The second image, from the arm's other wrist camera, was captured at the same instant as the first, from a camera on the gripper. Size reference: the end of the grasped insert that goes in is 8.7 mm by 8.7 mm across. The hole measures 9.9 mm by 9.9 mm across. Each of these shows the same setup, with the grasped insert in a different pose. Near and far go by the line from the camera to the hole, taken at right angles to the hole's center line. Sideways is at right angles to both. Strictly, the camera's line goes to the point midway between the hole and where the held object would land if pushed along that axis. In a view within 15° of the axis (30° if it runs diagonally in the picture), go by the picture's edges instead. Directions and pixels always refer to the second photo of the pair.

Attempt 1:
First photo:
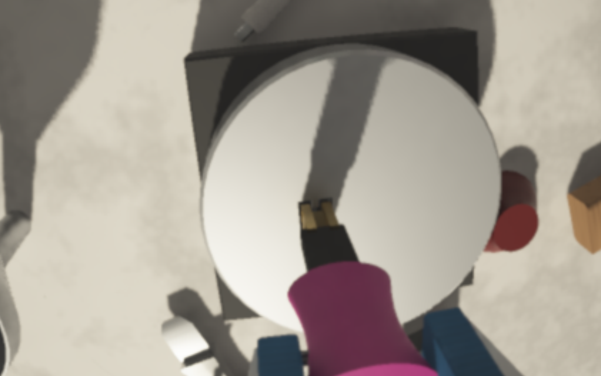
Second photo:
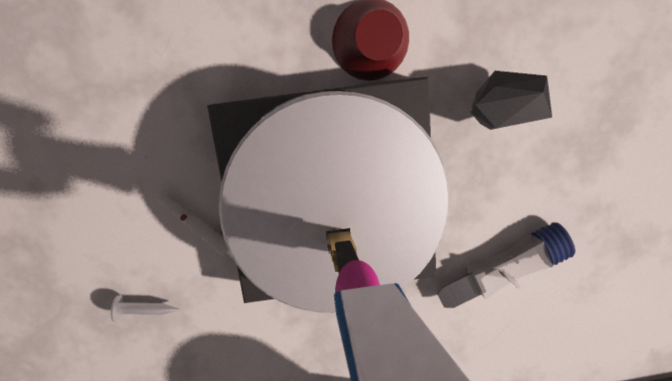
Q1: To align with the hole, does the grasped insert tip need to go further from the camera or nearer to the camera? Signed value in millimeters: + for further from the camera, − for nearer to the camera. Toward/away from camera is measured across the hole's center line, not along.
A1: 0.0

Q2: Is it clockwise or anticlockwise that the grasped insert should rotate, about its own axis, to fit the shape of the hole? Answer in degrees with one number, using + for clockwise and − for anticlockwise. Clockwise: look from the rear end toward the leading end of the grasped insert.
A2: 0

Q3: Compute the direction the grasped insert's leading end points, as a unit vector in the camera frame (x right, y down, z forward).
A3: [-0.05, -0.24, 0.97]

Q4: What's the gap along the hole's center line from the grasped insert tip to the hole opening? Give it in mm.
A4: 0.9 mm

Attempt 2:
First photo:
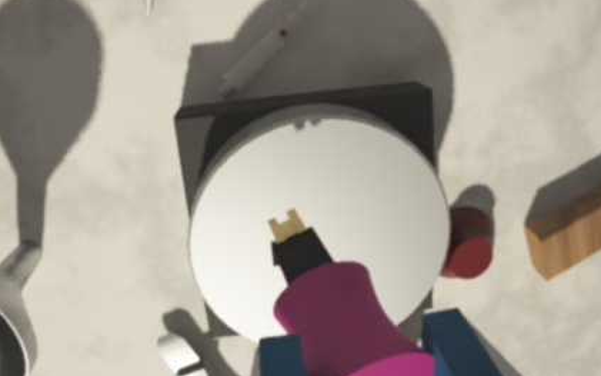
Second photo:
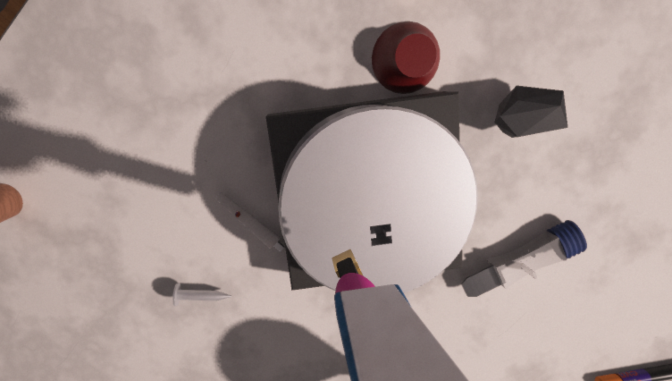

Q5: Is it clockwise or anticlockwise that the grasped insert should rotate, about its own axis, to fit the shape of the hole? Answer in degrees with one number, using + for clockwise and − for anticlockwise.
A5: 18

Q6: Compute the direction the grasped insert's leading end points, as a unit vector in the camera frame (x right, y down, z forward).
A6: [-0.01, -0.12, 0.99]

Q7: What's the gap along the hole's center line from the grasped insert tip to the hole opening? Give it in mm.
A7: 22.9 mm

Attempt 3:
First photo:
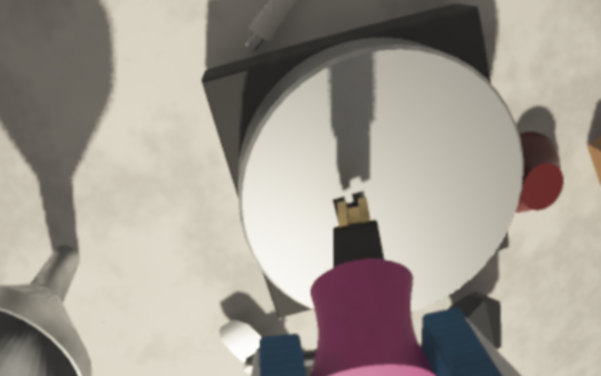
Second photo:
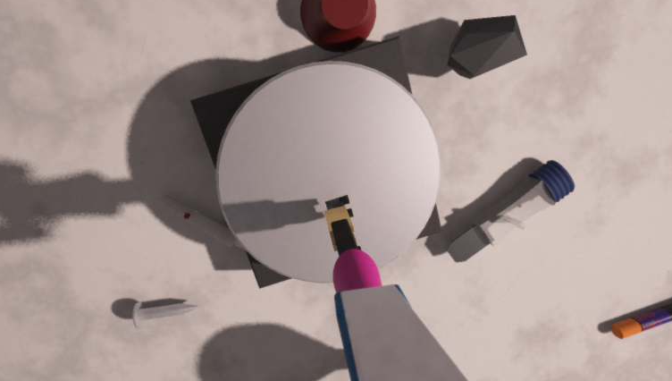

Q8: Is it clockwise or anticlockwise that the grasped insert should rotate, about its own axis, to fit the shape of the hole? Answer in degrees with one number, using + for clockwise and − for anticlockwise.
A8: -2

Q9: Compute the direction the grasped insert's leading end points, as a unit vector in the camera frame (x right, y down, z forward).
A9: [-0.07, -0.38, 0.92]

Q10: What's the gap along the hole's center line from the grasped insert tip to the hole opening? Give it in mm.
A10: 7.6 mm

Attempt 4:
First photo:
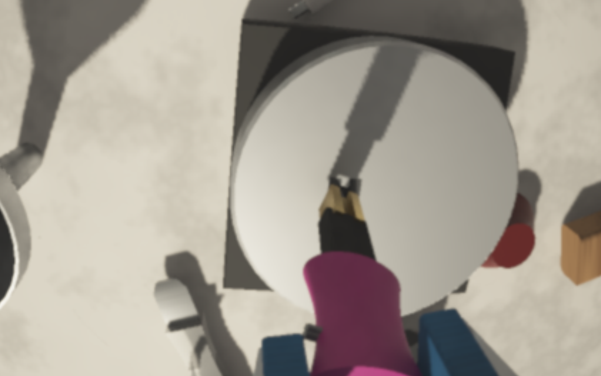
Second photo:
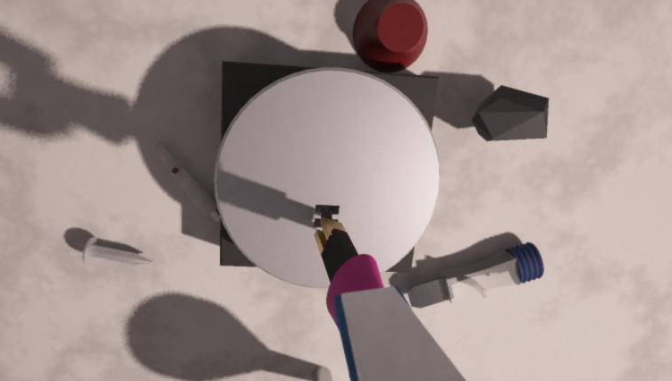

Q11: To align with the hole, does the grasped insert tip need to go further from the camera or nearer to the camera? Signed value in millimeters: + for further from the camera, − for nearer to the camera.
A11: -2.7

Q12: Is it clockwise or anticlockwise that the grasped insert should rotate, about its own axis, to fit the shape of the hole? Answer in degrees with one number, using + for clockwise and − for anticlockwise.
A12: -18

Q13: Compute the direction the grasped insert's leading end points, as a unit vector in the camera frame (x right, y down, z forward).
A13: [-0.12, -0.32, 0.94]

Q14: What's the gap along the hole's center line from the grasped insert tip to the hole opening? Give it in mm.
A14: 6.4 mm
